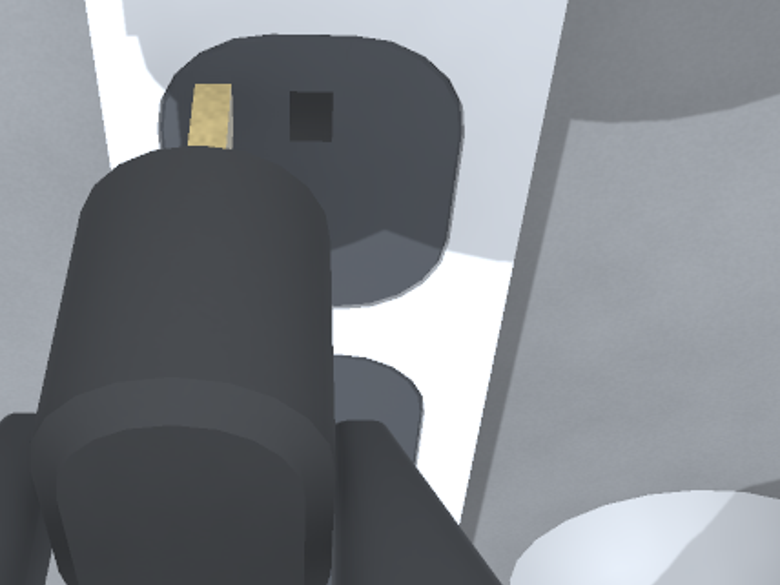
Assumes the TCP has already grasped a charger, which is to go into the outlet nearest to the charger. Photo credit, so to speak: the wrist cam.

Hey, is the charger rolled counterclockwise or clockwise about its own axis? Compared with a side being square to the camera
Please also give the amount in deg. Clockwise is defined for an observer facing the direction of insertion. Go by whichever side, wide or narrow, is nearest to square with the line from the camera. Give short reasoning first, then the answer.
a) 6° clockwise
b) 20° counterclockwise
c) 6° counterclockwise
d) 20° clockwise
Across its leading end, its midline runs from (202,178) to (235,178)
Square to the camera, that would run from (202,176) to (235,179)
So it's rolled about 6° counterclockwise
=> c
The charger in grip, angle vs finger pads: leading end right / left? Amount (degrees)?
Left, 1°
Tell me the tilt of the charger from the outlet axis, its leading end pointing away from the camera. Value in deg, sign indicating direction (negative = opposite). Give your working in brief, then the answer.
Leading end at (219,178)
30 mm back along its center line: (202,374)
If it were straight, that would be at (197,378)
The difference has a component of 4.3 px toward the camera
At about 6.16 px/mm, that's 4.3 / 6.16 = 0.7 mm
Its tail end leans asin(0.7 / 30) = 1° that way, so its leading end points away from the camera
=> 1
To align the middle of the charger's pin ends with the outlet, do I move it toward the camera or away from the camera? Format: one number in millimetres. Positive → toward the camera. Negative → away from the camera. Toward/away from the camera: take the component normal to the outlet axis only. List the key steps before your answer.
Leading end at (219,178), outlet at (309,187)
Gap along the axis ≈ 1.8 mm
Pushed straight in, it lands at (220,168)
Its miss has a component of 13.4 px toward the camera
Scale that way ≈ 6.13 px/mm
Offset = 13.4 / 6.13 = 2.2 mm
=> -2.2
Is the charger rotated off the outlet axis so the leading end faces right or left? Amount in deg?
Left, 1°
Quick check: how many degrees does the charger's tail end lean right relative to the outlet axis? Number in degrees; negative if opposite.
1
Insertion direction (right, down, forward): [0.02, -0.71, 0.71]
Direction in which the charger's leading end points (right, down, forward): [0.00, -0.69, 0.72]
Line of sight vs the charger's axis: 41°
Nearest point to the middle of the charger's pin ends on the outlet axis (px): (309,197)
